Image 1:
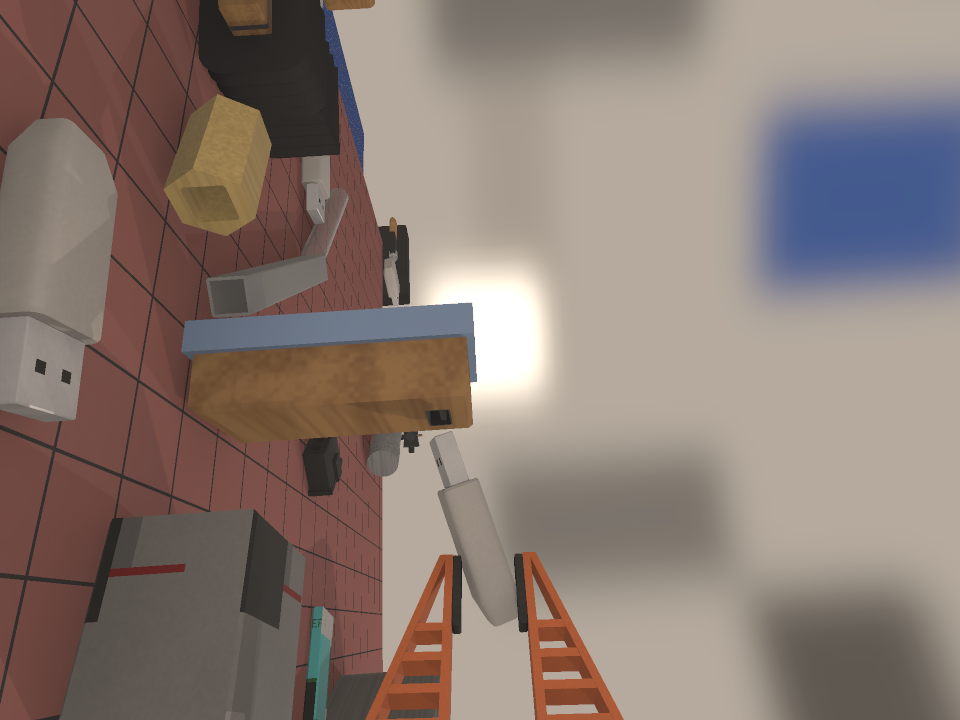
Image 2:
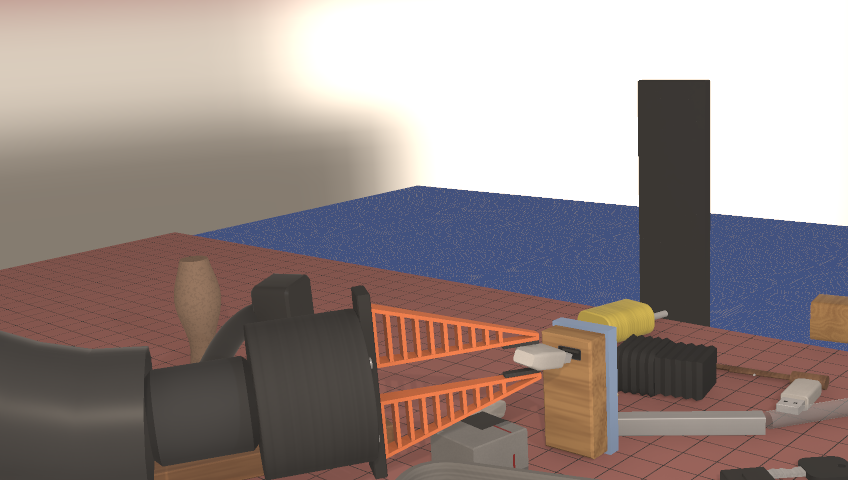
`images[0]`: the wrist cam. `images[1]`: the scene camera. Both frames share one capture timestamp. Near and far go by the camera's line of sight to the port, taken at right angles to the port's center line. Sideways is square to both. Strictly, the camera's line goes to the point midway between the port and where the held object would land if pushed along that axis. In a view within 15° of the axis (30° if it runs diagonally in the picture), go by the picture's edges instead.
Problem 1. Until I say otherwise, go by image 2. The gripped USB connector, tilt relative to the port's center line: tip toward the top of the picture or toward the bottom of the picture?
down

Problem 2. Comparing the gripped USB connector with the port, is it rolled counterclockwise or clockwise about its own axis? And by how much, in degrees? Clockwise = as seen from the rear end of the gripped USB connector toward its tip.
clockwise, 10°

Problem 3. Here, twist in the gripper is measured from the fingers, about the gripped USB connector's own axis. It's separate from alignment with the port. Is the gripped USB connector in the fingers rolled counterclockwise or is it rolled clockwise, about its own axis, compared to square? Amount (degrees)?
clockwise, 12°

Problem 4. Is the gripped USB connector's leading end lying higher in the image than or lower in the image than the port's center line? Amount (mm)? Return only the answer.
higher, 1.1 mm

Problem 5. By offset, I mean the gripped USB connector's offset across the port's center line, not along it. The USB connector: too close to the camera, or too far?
Too far

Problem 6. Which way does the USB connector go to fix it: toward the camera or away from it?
Toward the camera, 1.5 mm.

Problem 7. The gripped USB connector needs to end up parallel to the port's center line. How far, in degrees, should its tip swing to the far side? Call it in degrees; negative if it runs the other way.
-18

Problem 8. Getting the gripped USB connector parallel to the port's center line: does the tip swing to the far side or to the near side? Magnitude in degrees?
near side, 18°
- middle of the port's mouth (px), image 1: (439,417)
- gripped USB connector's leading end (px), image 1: (440,436)
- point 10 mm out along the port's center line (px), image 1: (440,458)
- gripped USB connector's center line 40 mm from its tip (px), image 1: (497,602)
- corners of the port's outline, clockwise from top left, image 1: (426,411), (448,409), (451,424), (431,425)
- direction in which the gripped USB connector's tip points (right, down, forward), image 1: [-0.34, -0.93, 0.17]
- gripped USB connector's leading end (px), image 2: (560,354)
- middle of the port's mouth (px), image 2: (569,352)
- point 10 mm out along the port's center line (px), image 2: (558,358)
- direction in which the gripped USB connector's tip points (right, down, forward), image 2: [0.50, 0.06, 0.87]
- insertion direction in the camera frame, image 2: [0.66, -0.19, 0.72]
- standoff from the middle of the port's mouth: 5.2 mm
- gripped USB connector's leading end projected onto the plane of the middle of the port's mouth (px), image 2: (566,352)
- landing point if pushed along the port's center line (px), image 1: (439,415)

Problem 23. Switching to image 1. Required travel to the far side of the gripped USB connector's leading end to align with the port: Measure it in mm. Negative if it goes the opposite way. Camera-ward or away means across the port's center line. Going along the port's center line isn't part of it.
1.9

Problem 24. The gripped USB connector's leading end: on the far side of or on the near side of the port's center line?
near side
